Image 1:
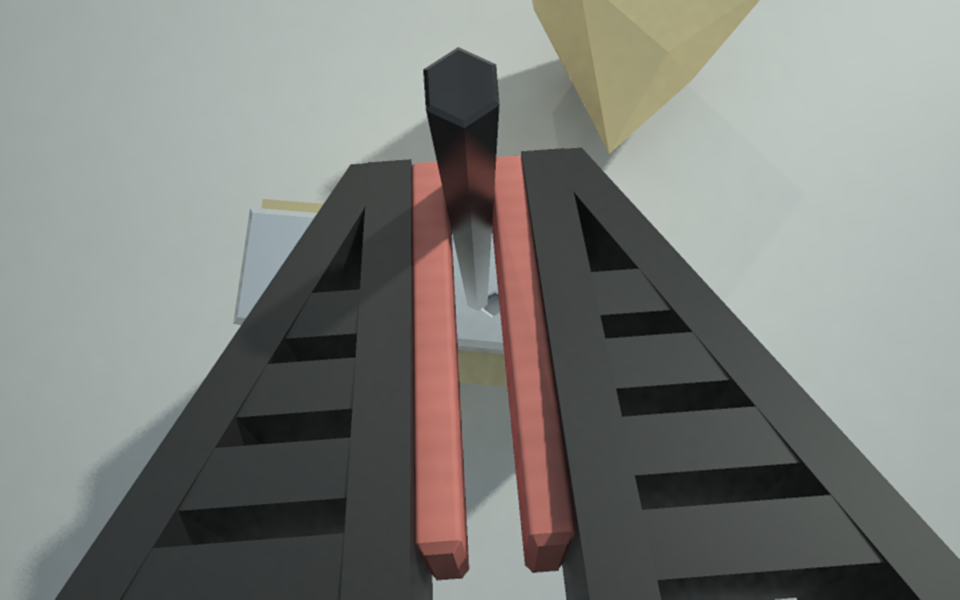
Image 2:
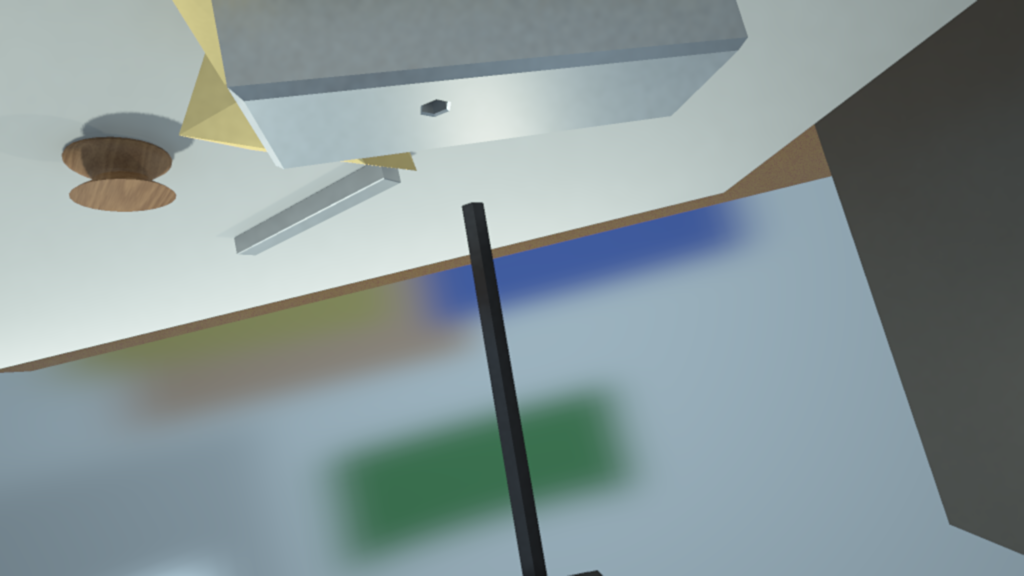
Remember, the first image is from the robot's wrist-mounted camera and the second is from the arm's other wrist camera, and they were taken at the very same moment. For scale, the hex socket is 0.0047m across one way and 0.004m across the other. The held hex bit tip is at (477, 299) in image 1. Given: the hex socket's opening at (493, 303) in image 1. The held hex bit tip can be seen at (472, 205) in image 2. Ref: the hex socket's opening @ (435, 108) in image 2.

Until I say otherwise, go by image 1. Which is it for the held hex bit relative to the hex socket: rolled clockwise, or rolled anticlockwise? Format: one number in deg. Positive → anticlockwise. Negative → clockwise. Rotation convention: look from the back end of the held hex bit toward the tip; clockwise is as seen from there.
10
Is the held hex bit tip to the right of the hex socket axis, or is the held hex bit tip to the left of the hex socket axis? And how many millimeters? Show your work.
Tip at (477, 299), hex socket at (493, 303)
Gap along the axis ≈ 17.1 mm
Pushed straight in, it lands at (483, 310)
Its miss has a component of 10.1 px to the left
Scale that way ≈ 5.06 px/mm
Offset = 10.1 / 5.06 = 2.0 mm
Answer: 2.0 mm left
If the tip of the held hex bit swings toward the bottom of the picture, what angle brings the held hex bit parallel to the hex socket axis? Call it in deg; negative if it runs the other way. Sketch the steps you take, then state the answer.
Tip at (477, 299)
50 mm back along its center line: (472, 233)
If it were straight, that would be at (434, 231)
The difference has a component of 2.2 px toward the bottom of the picture
At about 10.67 px/mm, that's 2.2 / 10.67 = 0.2 mm
Its back end leans asin(0.2 / 50) = 0° that way
Answer: 0
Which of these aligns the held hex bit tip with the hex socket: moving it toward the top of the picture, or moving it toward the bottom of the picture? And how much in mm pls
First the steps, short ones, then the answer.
Tip at (477, 299), hex socket at (493, 303)
Gap along the axis ≈ 17.1 mm
Pushed straight in, it lands at (483, 310)
Its miss has a component of 6.7 px toward the bottom of the picture
Scale that way ≈ 5.04 px/mm
Offset = 6.7 / 5.04 = 1.3 mm
Answer: 1.3 mm up
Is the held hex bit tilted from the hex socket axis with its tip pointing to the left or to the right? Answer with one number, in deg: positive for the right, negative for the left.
-4
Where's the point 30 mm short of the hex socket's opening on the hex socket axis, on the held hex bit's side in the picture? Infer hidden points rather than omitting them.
(483, 280)
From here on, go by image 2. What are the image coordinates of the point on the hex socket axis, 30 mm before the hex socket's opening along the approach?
(478, 291)
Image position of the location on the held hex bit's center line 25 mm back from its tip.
(500, 369)
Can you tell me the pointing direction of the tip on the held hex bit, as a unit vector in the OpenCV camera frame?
[-0.17, -0.98, 0.13]
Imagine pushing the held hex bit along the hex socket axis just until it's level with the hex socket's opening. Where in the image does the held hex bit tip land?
(447, 102)
